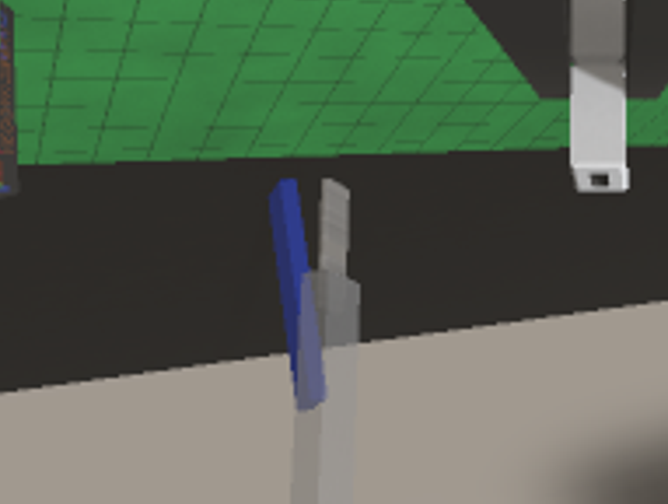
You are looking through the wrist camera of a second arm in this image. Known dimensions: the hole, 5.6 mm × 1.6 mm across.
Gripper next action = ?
Swing the held object's tail end 3° to the left and 2° away from the viewer, pivoting on its tip. Twist it 10° clockwise, as seen from its tail end. Move the held object 26.0 mm to the right and 4.5 mm toward the viewer. Then guide it straight in.
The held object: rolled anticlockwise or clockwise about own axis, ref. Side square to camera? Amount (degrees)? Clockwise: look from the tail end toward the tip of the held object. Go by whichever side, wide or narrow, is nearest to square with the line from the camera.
Unclear from this view: probably between 18° anticlockwise and 50° anticlockwise. A closer look or another angle would help.
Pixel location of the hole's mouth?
(599, 180)
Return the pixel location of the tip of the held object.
(335, 184)
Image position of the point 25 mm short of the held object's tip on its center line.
(324, 449)
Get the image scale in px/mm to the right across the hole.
10.0
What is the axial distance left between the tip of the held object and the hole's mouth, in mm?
0.2 mm
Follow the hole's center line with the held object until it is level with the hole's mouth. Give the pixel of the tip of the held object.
(336, 182)
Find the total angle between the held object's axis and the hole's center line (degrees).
4°
